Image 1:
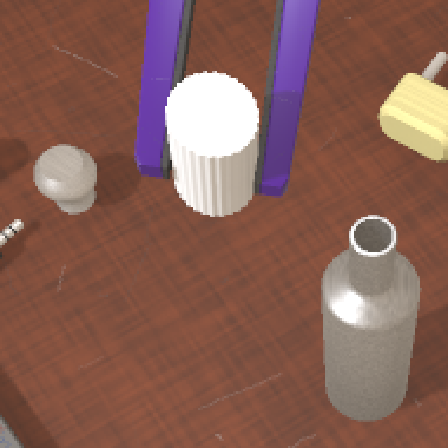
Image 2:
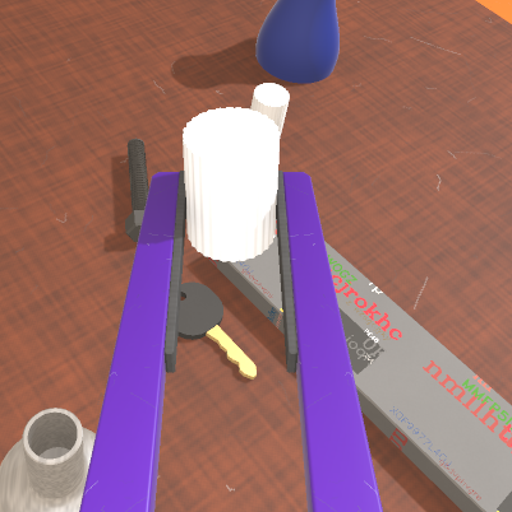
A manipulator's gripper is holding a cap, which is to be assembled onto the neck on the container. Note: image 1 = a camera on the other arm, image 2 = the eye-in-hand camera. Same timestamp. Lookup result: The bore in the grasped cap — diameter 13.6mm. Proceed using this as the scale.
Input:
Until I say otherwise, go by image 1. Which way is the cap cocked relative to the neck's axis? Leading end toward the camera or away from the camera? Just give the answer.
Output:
away
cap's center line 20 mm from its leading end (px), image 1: (213, 124)
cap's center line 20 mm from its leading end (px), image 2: (231, 148)
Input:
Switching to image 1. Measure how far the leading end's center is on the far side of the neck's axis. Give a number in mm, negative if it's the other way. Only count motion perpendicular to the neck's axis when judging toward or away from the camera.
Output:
-16.6
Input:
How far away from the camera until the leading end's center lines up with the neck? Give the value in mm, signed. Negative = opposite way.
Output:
16.6
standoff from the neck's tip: 47.5 mm
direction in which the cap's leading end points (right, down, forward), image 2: [0.00, 0.78, 0.62]
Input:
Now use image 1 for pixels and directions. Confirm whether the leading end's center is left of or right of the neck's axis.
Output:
left
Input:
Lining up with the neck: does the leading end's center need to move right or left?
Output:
right
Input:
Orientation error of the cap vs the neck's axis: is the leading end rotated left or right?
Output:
left
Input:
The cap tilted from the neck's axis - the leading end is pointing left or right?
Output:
left
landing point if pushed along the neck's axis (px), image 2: (206, 354)
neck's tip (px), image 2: (52, 435)
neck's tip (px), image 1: (373, 235)
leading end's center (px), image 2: (231, 230)
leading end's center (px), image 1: (215, 178)
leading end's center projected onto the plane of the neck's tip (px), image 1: (240, 297)
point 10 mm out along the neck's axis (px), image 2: (50, 414)
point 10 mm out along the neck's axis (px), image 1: (374, 212)
